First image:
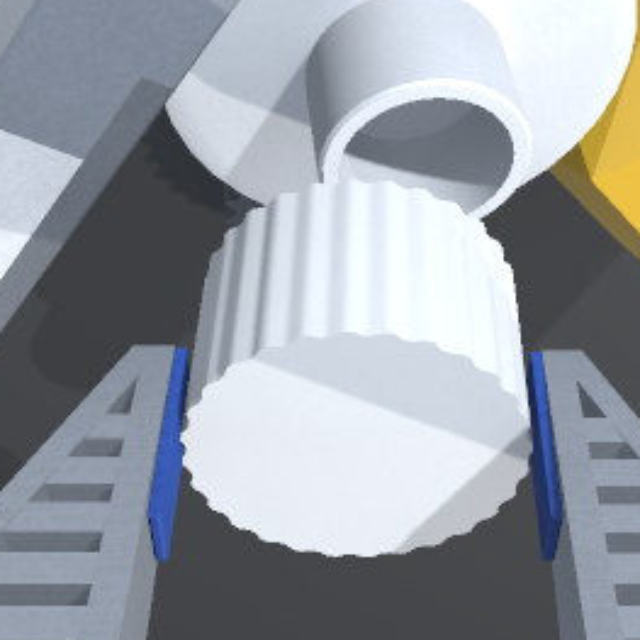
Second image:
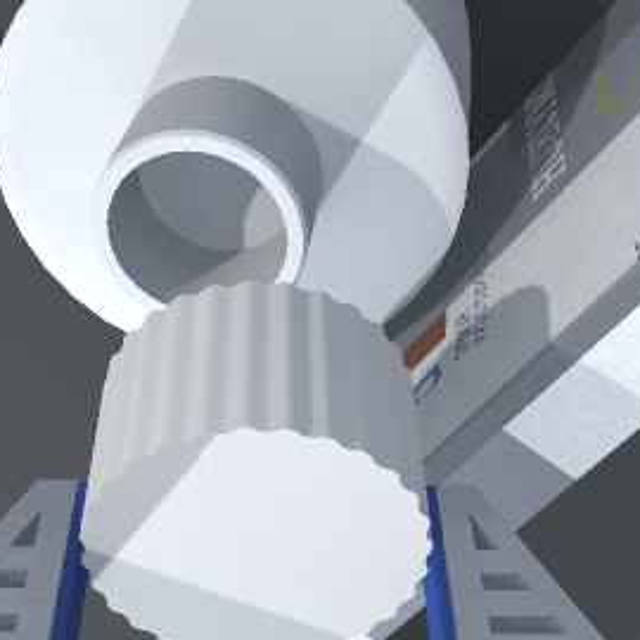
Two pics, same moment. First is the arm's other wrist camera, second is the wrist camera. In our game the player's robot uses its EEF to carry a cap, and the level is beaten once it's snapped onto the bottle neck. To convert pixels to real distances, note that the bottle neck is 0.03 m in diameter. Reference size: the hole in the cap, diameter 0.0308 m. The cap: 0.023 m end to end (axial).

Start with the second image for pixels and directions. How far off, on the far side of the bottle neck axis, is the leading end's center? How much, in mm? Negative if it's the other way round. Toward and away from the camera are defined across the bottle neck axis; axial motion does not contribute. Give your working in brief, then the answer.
The second image: leading end at (259, 404), bottle neck at (197, 236)
The first image: leading end at (360, 300), bottle neck at (426, 166)
Let g be the gap along the axis, d the offset away from the second image's camera, and s the offset to the right in the second image
s ≈ 14.0 mm
In the second image it looks 15.5 mm out along the axis: 0.51 g + 0.86 d - 0.07 s = 15.5
In the first image it looks 13.6 mm out along the axis: 0.71 g - 0.62 d - 0.32 s = 13.6
Solving: g = 27.8 mm, d = 2.7 mm
Answer: 2.7

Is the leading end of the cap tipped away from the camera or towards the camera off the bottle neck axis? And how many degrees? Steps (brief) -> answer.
Leading end at (259, 404)
20 mm back along its center line: (257, 533)
If it were straight, that would be at (231, 516)
The difference has a component of 9.7 px away from the camera
At about 7.08 px/mm, that's 9.7 / 7.08 = 1.4 mm
Its back end leans asin(1.4 / 20) = 4° that way, so its leading end points towards the camera
Answer: 4 degrees towards

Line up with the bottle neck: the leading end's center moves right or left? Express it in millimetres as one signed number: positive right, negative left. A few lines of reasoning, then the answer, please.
Leading end at (259, 404), bottle neck at (197, 236)
Gap along the axis ≈ 27.9 mm
Pushed straight on, it lands at (289, 285)
Its miss has a component of 103.6 px right
Scale that way ≈ 7.4 px/mm
Offset = 103.6 / 7.4 = 14.0 mm
Answer: -14.0

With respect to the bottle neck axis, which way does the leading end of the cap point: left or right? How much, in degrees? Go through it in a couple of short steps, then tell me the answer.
Leading end at (259, 404)
20 mm back along its center line: (257, 533)
If it were straight, that would be at (231, 516)
The difference has a component of 30.6 px right
At about 9.51 px/mm, that's 30.6 / 9.51 = 3.2 mm
Its back end leans asin(3.2 / 20) = 9° that way, so its leading end points left
Answer: 9 degrees left

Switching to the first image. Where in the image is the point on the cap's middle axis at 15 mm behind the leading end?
(359, 397)

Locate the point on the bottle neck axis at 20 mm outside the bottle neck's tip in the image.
(452, 275)

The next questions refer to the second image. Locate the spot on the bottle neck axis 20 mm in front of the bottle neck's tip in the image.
(165, 313)

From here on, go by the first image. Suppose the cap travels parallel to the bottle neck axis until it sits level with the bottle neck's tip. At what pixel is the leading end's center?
(334, 138)
